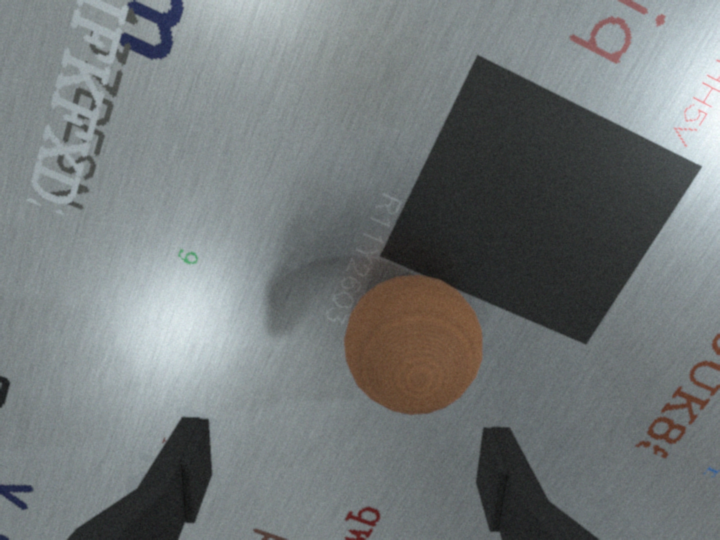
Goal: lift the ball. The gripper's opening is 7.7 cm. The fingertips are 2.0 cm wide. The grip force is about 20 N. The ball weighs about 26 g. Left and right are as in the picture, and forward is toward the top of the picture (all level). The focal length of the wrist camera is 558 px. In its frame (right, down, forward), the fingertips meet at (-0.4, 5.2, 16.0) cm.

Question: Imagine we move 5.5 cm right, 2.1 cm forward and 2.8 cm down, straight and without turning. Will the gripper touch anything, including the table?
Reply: Yes.

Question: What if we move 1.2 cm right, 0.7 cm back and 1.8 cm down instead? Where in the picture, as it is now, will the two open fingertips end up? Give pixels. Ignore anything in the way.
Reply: (263, 428) and (502, 436)

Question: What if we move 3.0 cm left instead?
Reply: (107, 446) and (376, 454)

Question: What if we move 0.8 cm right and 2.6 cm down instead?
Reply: (255, 396) and (487, 403)

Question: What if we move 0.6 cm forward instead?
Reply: (209, 429) and (480, 437)

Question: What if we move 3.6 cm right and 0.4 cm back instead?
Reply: (338, 456) and (602, 464)
